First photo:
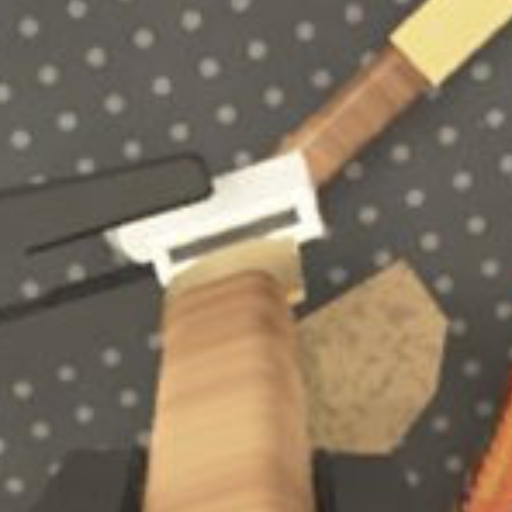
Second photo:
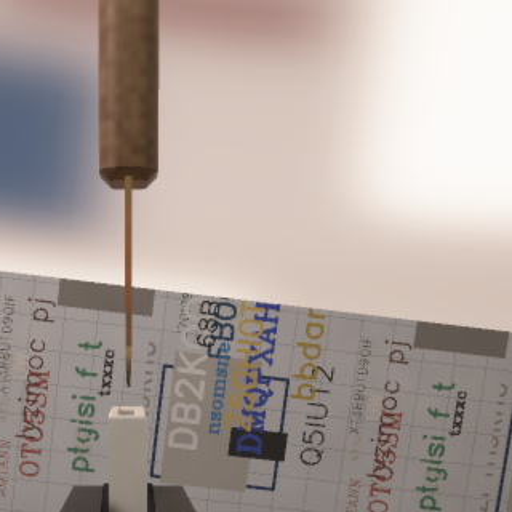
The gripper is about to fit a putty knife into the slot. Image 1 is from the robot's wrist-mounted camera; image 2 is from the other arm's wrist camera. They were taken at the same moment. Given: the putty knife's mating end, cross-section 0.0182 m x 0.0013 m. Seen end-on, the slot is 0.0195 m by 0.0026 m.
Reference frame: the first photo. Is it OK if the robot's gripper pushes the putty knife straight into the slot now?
Yes. It's lined up and straight, so guide it straight in.
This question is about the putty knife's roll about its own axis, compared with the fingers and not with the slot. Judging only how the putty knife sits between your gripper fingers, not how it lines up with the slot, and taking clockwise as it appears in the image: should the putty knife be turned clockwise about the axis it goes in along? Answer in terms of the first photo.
Yes
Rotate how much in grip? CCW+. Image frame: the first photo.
-19°
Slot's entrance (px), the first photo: (234, 238)
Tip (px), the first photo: (232, 247)
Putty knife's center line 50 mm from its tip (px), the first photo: (231, 343)
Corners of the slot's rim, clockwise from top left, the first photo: (167, 251), (296, 208), (302, 225), (173, 267)
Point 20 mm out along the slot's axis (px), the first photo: (234, 270)
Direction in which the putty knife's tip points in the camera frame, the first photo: [0.03, -0.31, 0.95]
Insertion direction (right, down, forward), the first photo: [0.03, -0.31, 0.95]
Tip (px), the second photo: (128, 386)
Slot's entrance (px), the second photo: (128, 410)
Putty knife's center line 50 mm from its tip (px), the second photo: (128, 121)
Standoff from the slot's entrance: 4.9 mm
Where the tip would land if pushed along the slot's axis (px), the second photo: (128, 411)
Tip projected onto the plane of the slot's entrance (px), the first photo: (232, 239)
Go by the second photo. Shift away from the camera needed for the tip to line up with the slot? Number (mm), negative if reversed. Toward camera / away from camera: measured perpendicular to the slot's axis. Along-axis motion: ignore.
+0.4
